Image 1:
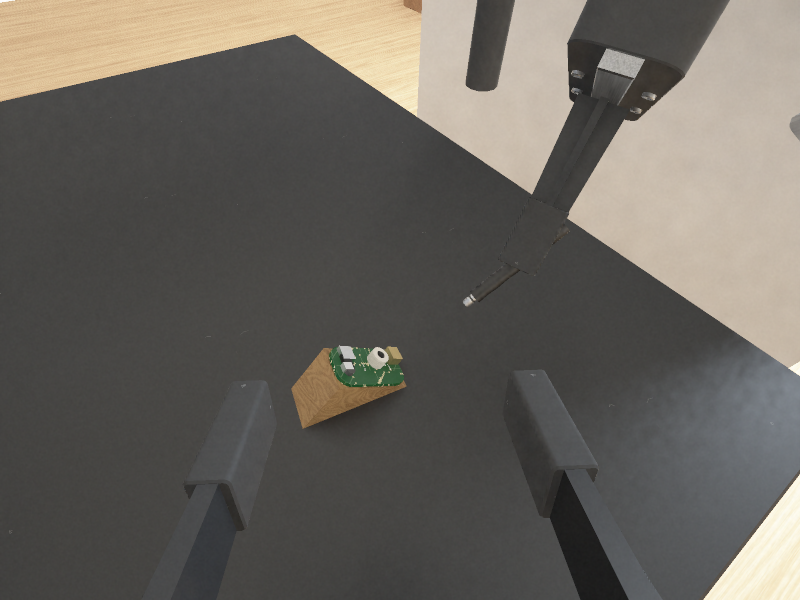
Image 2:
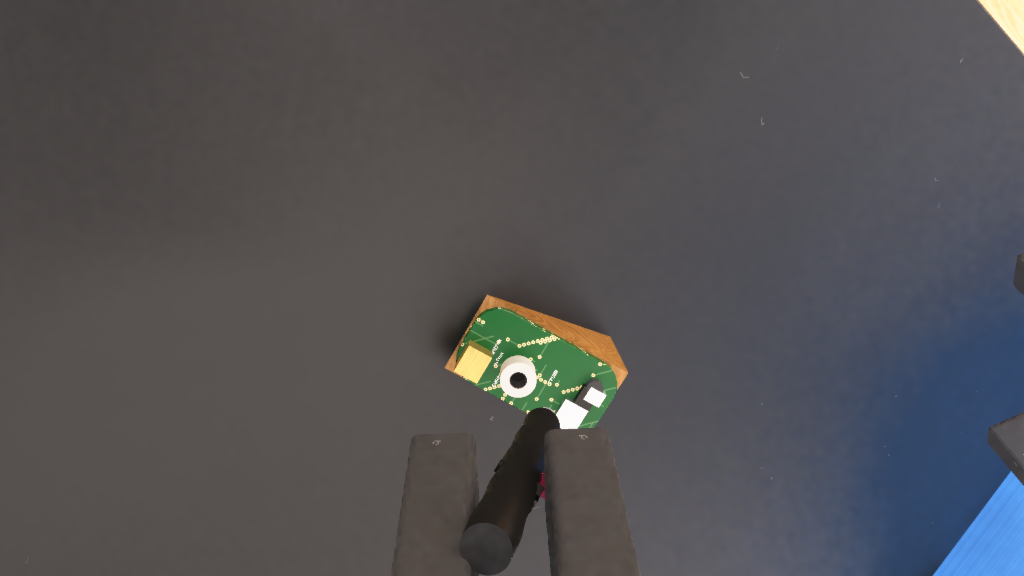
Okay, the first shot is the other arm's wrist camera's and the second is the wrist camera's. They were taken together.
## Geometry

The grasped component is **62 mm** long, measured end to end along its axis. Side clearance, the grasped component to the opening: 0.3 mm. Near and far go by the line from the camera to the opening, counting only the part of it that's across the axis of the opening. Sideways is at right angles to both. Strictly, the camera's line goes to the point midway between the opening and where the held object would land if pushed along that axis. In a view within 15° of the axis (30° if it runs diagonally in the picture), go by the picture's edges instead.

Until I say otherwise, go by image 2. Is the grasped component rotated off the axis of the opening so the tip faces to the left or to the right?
Right
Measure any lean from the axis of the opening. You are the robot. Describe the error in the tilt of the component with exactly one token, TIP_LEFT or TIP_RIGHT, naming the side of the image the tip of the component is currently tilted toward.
TIP_RIGHT
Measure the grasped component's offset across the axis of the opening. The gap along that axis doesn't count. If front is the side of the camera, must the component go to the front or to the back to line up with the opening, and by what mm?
To the back, 16 mm.
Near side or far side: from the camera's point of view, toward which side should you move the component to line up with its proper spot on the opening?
Far side
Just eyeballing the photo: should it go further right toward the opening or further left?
It should go further left.
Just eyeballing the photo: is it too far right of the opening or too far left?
It's too far right.
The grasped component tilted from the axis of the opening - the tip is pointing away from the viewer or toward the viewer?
Away
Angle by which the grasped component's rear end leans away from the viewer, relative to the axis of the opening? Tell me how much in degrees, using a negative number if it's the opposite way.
-9
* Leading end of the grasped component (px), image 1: (465, 304)
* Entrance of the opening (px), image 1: (381, 354)
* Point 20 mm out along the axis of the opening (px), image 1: (398, 334)
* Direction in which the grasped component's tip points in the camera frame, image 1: [-0.72, 0.62, 0.31]
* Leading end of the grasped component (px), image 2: (545, 417)
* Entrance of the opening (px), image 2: (518, 380)
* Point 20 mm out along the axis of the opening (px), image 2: (520, 404)
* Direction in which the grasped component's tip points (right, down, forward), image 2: [0.17, -0.09, 0.98]
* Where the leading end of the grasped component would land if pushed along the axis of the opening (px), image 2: (531, 331)
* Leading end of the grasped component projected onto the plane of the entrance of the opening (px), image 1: (396, 375)
